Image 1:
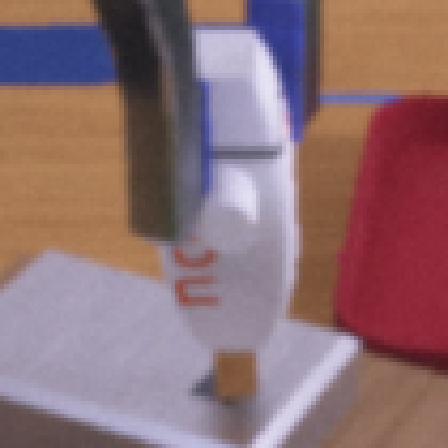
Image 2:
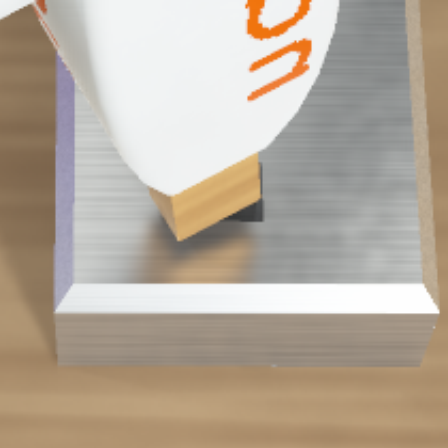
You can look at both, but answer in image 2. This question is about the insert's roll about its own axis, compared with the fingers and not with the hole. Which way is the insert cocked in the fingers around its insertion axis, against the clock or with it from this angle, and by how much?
Against the clock, 27°
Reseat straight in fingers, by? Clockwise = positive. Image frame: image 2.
+27°
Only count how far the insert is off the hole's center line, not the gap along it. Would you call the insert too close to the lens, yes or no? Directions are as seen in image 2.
Yes
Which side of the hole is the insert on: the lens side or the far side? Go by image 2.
the lens side
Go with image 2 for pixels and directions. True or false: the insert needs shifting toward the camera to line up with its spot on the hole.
False
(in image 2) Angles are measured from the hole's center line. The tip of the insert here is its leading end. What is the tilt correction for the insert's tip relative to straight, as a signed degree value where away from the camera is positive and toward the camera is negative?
-2°
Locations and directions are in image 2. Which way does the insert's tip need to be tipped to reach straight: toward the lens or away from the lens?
Toward the lens, by 2°.
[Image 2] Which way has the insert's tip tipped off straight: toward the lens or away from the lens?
Away from the lens, by 2°.
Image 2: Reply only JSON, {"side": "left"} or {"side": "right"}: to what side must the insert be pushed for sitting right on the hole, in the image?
{"side": "right"}
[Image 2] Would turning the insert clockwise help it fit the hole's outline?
Yes.
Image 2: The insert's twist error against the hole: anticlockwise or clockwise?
The twist error is anticlockwise.
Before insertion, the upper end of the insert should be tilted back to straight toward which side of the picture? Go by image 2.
Right
